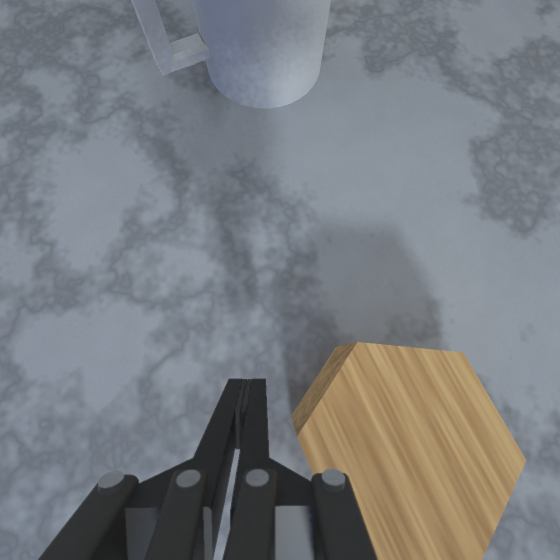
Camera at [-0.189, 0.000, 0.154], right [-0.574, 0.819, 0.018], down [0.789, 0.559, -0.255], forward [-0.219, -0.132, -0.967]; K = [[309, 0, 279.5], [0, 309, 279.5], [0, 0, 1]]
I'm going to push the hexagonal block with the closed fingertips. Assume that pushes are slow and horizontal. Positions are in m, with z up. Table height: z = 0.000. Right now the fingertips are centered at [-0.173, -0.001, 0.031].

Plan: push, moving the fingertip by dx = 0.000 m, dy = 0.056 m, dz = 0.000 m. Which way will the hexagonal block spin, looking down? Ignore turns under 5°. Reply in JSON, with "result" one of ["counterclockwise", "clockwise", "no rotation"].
{"result": "counterclockwise"}

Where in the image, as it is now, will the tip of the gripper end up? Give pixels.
[375, 490]

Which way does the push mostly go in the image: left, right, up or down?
right

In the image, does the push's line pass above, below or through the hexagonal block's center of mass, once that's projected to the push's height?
Below it
